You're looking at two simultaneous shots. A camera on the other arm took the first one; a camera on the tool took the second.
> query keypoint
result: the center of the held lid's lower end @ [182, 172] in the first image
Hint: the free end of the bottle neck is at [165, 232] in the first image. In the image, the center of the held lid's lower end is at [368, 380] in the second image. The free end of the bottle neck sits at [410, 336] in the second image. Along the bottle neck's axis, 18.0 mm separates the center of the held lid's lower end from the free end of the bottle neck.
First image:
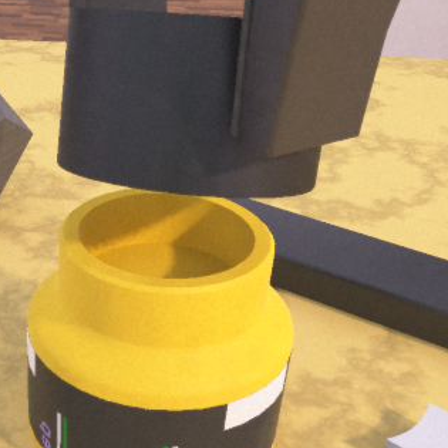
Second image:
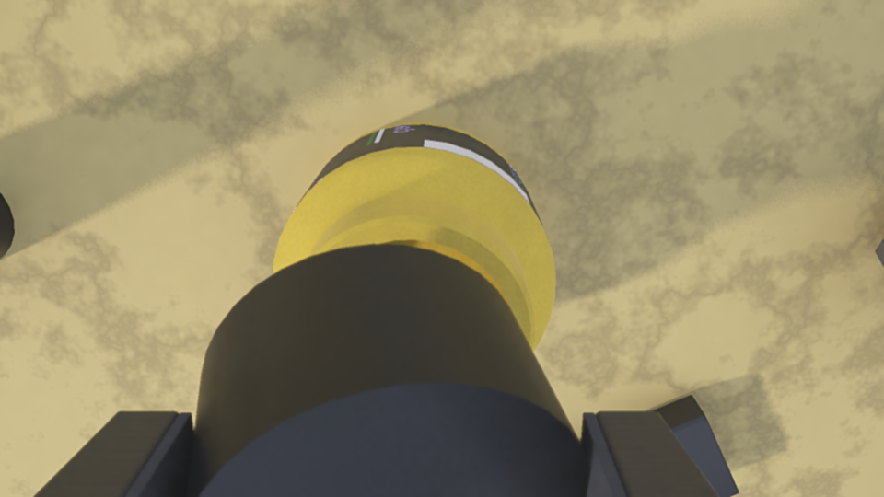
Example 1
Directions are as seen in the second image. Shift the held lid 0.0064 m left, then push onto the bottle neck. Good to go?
Not yet. That move goes the wrong way. Swing the held lid's back end 14° left and 9° toward the camera, pivoting on its leading end. Shift the held lid 0.0064 m right. Then slide it straight on.
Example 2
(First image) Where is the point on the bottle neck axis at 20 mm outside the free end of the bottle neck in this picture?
[172, 152]
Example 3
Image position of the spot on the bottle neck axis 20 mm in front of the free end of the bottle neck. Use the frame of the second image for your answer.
[404, 392]
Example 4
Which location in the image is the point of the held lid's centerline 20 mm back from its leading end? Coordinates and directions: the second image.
[385, 471]
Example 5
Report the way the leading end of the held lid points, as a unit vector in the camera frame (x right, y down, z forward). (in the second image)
[-0.22, -0.50, 0.84]
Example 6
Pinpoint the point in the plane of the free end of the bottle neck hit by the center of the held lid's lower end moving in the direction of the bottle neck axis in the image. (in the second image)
[377, 331]
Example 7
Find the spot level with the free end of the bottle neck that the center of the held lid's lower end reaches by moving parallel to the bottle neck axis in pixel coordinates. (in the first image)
[175, 245]
